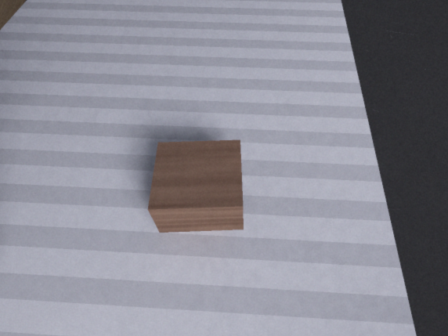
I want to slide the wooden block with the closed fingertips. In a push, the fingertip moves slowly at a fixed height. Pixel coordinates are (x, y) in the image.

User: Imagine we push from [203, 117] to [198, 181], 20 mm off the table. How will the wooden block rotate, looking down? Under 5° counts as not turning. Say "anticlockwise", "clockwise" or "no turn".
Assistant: no turn
